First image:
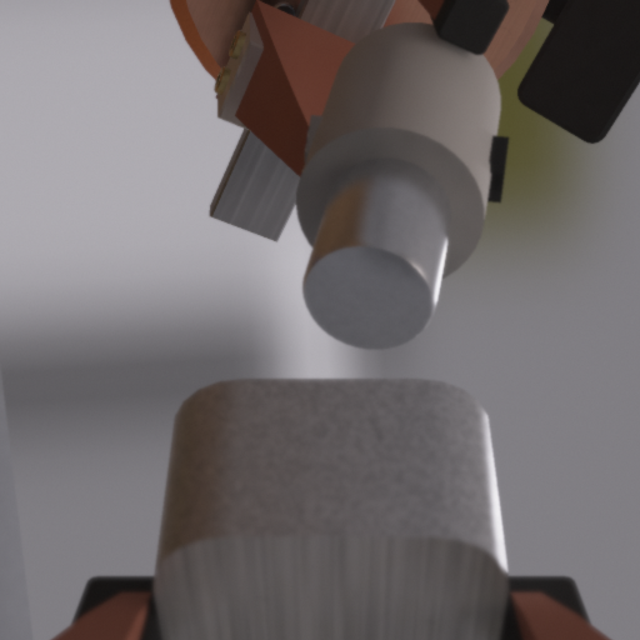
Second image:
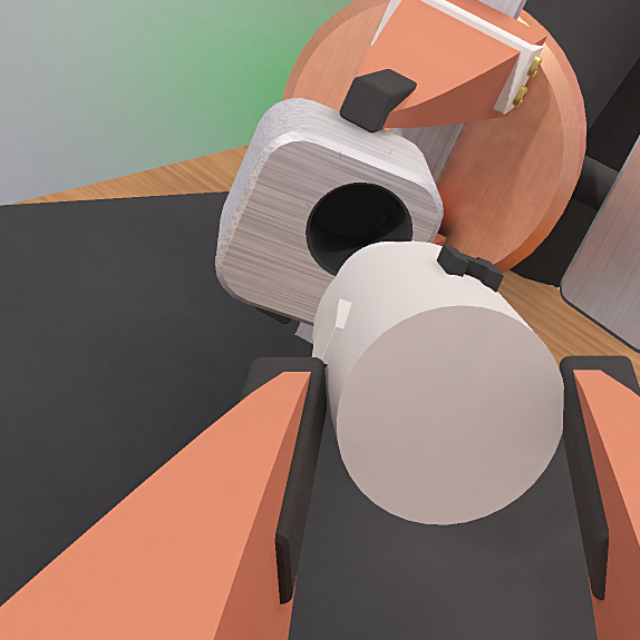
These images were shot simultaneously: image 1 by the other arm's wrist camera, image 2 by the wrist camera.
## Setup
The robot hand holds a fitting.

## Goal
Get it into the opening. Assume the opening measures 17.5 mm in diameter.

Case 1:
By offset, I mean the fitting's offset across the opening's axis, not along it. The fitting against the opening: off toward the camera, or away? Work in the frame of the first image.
toward the camera
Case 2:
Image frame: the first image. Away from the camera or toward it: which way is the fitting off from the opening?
toward
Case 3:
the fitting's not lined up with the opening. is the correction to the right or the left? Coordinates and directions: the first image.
to the left
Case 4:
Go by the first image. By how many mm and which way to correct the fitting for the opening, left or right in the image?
1 mm left
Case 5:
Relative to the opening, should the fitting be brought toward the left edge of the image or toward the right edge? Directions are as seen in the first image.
It should be brought toward the left edge.
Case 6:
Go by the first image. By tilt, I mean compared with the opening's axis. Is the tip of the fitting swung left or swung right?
It's swung left.
